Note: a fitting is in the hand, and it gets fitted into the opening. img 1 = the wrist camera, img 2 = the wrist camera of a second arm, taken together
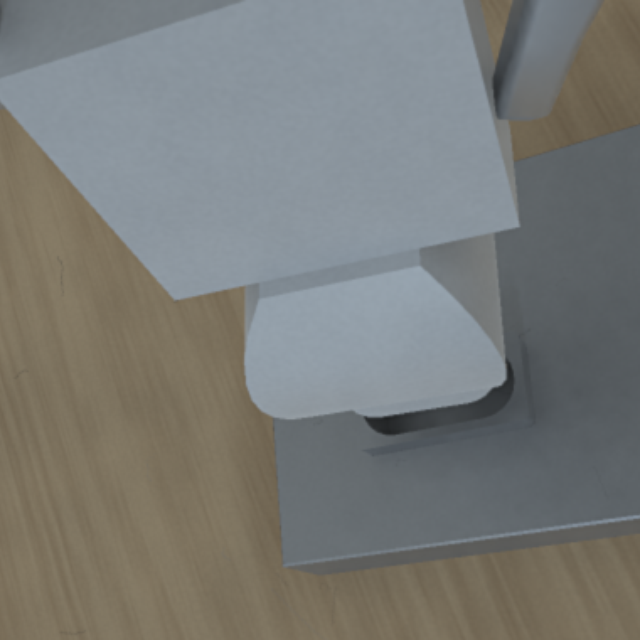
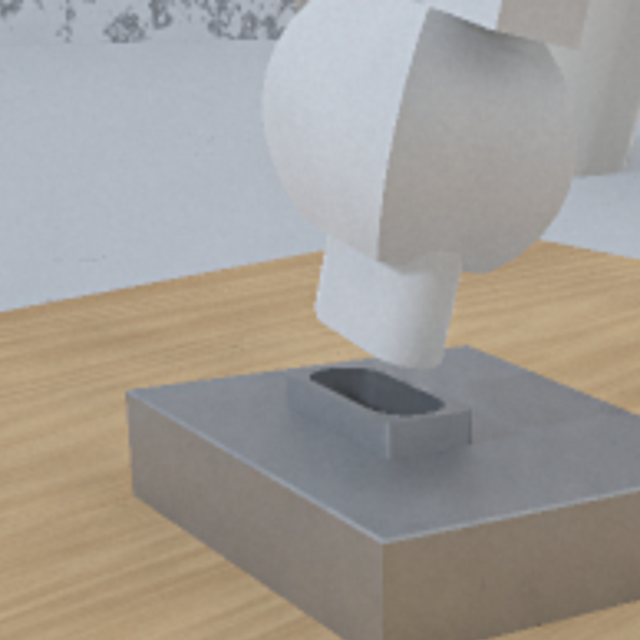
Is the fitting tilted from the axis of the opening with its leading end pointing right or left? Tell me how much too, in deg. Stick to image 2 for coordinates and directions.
Left, 11°
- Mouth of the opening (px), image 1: (435, 392)
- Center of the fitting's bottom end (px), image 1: (421, 381)
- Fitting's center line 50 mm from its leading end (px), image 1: (323, 195)
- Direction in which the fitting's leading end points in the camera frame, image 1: [0.36, 0.33, 0.87]
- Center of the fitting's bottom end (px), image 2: (375, 340)
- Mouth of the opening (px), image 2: (376, 390)
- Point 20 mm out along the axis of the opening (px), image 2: (376, 249)
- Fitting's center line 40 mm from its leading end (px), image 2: (434, 46)
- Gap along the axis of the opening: 7.3 mm
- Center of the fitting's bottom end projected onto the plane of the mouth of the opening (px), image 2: (375, 390)
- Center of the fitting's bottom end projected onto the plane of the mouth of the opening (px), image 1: (435, 392)
